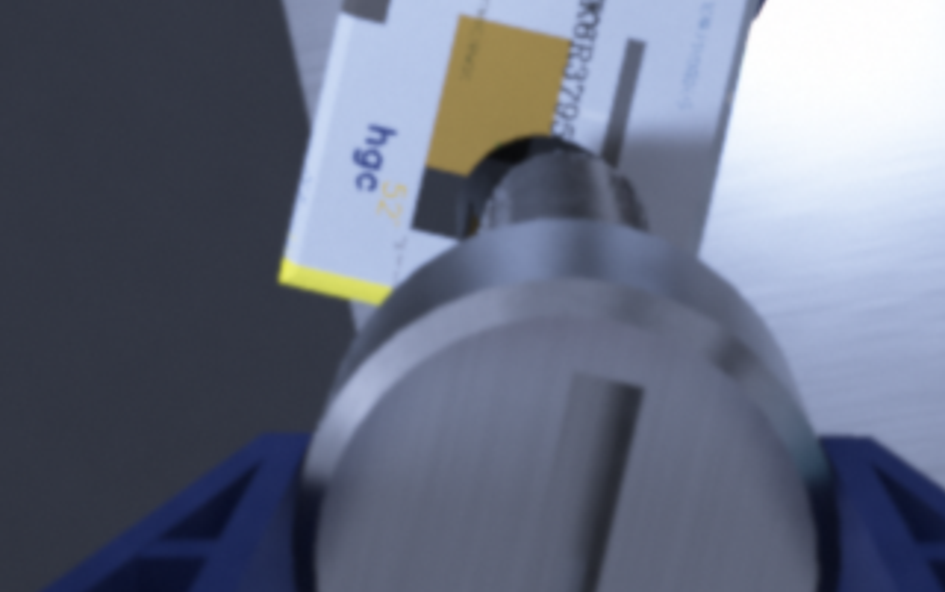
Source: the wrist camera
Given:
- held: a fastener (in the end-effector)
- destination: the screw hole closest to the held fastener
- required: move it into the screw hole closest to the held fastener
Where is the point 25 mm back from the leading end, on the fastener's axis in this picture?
(564, 294)
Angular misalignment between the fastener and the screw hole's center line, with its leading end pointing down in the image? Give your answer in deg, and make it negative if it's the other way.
0
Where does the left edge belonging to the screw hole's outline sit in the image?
(455, 217)
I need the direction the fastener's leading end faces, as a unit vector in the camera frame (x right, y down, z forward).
[0.02, -0.04, 1.00]
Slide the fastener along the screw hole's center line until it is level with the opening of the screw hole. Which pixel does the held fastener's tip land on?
(564, 212)
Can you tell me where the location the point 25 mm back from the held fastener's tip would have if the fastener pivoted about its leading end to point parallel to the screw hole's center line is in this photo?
(564, 294)
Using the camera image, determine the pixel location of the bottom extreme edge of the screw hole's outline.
(539, 301)
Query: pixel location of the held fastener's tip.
(564, 232)
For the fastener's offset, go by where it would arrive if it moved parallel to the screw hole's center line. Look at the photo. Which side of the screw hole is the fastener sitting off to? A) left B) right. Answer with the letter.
B
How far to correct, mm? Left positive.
3 mm
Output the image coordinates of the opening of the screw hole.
(539, 217)
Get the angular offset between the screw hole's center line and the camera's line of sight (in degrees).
14
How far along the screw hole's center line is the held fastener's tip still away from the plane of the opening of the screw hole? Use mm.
Unclear from nearly end-on: probably 0 to 18 mm. A side view would settle it.
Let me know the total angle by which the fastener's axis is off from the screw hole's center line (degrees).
0
